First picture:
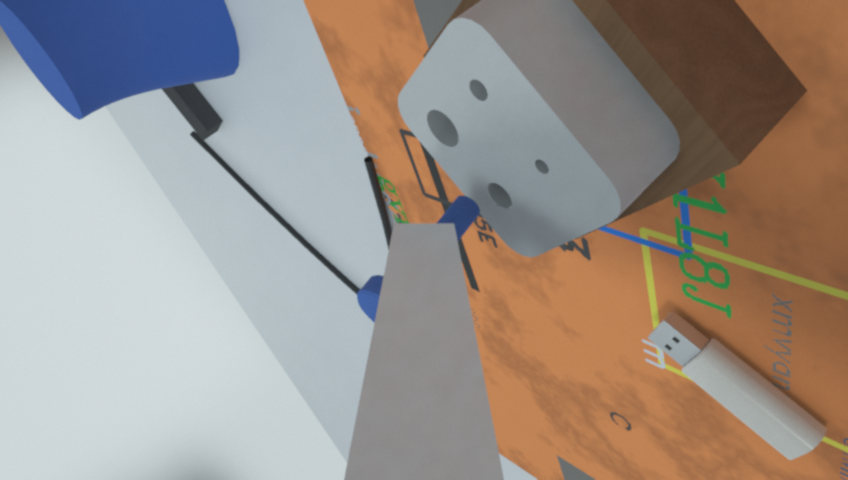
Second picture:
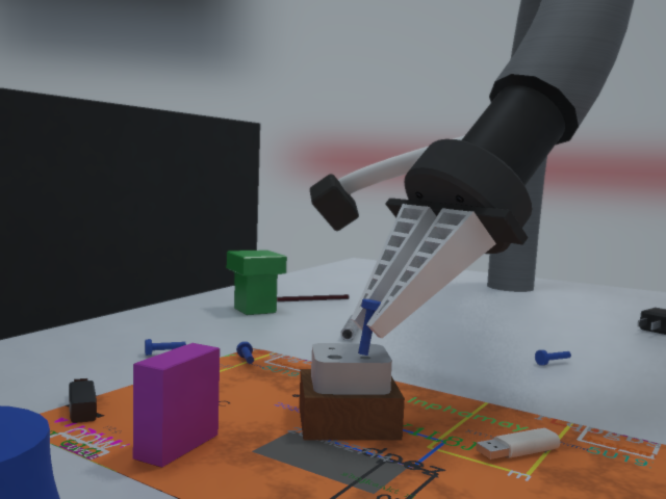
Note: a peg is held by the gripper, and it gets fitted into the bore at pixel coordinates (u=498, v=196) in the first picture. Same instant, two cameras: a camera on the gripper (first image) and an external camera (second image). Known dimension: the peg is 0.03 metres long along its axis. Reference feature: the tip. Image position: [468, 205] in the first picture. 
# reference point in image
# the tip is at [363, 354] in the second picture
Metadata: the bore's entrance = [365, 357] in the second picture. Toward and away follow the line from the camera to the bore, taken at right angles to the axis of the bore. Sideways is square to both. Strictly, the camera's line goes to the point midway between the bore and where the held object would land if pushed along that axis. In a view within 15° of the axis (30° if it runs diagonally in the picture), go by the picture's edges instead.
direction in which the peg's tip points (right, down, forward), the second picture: [-0.19, 0.98, 0.03]
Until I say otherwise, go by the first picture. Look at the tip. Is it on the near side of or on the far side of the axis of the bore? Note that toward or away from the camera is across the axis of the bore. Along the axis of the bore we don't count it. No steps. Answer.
far side
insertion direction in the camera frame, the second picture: [-0.04, 0.99, 0.12]
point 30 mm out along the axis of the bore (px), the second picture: [368, 304]
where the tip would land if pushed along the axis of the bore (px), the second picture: [362, 360]
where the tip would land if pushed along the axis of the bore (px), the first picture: [479, 195]
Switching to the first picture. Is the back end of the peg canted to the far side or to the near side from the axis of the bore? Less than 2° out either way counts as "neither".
near side
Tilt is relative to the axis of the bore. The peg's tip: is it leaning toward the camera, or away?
away
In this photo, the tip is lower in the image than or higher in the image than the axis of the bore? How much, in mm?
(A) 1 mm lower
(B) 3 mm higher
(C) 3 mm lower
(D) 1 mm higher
B
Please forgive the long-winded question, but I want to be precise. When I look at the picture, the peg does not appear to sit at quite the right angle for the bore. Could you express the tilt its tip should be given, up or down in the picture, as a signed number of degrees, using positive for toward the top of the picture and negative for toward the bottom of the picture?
-9.1°
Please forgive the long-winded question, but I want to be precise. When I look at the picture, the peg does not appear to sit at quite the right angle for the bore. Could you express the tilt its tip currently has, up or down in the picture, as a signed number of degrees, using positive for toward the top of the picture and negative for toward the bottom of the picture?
+9.1°
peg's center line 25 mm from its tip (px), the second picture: [371, 309]
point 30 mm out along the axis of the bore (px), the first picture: [389, 292]
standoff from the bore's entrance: 4 mm
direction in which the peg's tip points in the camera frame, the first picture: [0.55, -0.69, 0.47]
